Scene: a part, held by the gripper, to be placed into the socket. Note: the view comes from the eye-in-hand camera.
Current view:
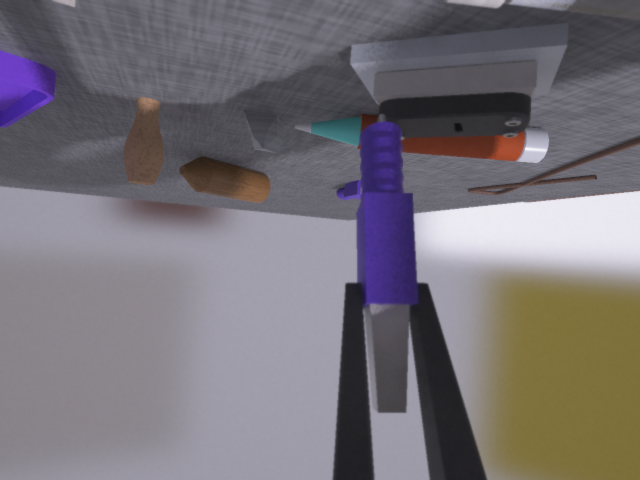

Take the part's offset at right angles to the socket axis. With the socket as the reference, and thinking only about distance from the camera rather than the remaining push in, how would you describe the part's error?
Closer to the camera than the target
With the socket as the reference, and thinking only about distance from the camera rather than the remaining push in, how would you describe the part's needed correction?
Further from the camera
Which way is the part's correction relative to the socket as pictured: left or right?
Right
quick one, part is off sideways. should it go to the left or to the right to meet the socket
to the right
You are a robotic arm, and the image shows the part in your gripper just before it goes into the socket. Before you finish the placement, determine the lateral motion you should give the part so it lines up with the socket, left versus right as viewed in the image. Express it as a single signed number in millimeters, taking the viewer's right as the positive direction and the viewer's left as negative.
+27.3 mm
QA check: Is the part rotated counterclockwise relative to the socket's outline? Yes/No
No
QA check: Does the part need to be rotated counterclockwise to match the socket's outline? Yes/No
Yes
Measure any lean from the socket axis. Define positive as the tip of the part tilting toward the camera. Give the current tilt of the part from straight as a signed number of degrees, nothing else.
-12
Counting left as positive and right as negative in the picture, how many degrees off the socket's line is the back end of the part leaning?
-6°
